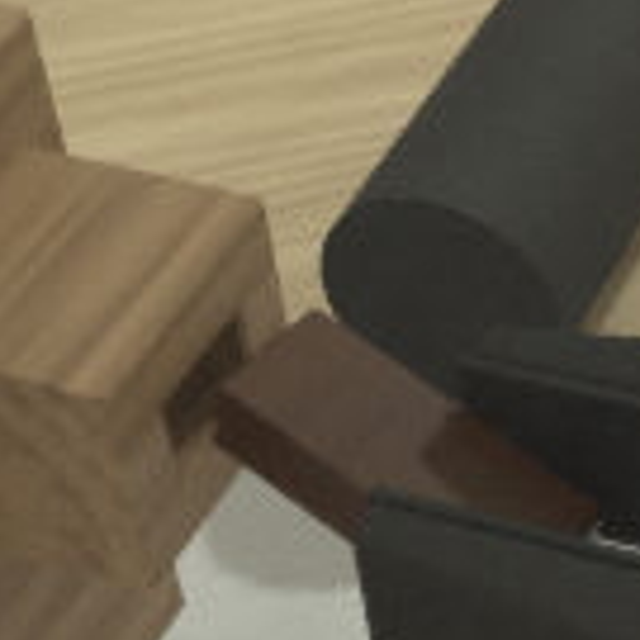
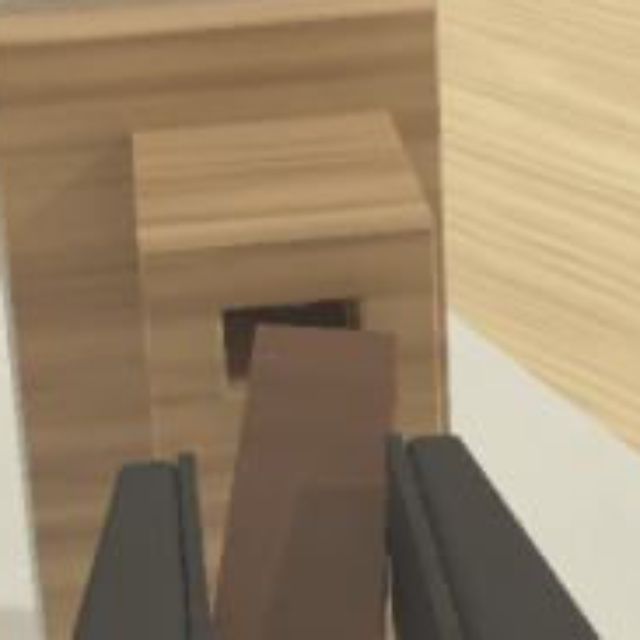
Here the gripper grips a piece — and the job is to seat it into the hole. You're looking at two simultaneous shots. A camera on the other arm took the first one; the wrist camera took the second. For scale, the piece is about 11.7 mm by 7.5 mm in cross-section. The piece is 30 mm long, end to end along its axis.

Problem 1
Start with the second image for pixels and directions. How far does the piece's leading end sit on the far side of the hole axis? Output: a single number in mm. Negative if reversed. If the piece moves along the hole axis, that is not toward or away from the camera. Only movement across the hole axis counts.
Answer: -1
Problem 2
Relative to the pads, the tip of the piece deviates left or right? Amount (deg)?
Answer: 13° right
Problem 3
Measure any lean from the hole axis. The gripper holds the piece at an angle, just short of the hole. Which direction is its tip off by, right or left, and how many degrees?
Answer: Right, 15 degrees
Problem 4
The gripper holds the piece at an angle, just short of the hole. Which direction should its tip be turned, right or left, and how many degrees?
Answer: Left, 15 degrees
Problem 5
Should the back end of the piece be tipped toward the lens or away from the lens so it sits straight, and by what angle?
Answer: Toward the lens, 14°
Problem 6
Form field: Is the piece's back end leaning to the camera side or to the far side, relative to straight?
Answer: The back end leans 14° to the far side.
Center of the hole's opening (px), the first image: [211, 394]
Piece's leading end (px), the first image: [261, 372]
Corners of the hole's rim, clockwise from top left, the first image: [239, 312], [254, 382], [183, 477], [165, 406]
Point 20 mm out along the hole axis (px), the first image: [433, 449]
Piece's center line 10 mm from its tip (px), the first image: [356, 440]
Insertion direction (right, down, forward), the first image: [-0.93, -0.21, 0.29]
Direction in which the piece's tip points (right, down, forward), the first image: [-0.80, -0.54, 0.25]
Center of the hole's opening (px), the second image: [293, 348]
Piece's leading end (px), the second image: [328, 355]
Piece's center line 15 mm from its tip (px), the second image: [312, 510]
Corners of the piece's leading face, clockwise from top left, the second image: [263, 324], [391, 332], [392, 387], [267, 378]
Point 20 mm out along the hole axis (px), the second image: [325, 498]
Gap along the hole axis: 3 mm
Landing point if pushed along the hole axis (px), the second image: [322, 333]
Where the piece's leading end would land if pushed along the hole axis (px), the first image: [224, 363]
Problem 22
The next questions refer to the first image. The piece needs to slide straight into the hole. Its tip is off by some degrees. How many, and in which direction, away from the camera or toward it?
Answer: 3 degrees, toward the camera.
